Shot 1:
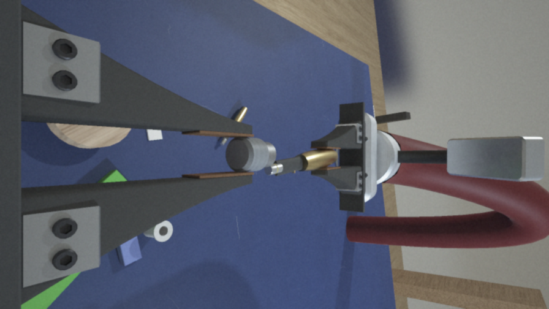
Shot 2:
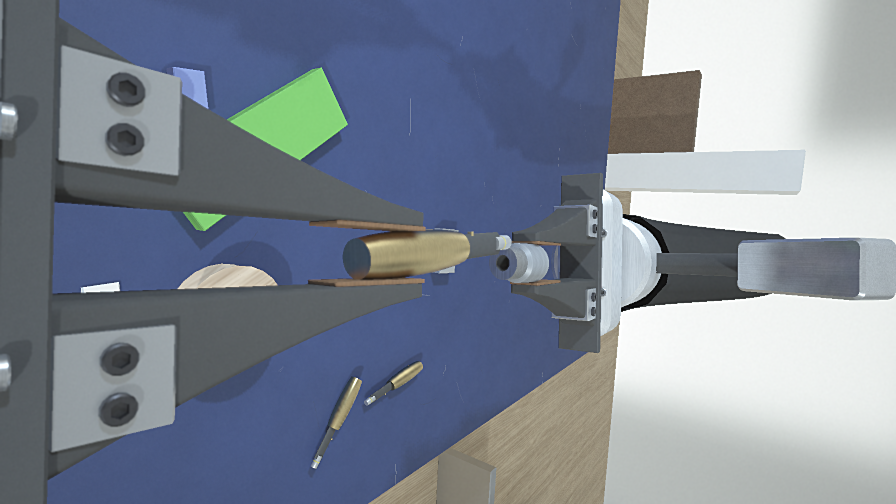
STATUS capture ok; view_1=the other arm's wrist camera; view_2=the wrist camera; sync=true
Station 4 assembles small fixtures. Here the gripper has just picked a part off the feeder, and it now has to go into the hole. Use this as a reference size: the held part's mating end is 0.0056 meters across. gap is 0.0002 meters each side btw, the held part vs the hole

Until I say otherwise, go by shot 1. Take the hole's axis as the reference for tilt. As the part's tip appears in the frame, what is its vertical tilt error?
Tip tilted down
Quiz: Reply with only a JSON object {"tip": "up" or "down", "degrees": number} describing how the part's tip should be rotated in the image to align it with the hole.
{"tip": "up", "degrees": 5}
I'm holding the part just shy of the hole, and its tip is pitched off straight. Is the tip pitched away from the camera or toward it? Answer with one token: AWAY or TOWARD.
AWAY
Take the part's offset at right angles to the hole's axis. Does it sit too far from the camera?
No.
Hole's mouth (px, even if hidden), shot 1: (265, 154)
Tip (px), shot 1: (268, 170)
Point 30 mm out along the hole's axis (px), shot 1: (291, 154)
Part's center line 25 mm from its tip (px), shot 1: (293, 164)
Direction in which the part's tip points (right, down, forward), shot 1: [-0.58, 0.09, -0.81]
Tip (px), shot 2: (505, 242)
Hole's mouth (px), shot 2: (502, 263)
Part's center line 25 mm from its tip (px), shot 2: (470, 246)
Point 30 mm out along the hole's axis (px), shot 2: (453, 263)
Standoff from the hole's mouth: 0 mm
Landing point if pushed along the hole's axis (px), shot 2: (506, 242)
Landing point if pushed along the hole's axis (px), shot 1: (267, 170)
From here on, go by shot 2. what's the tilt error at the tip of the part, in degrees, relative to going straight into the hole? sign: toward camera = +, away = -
-5°
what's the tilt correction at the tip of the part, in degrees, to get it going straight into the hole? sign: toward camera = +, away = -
+5°
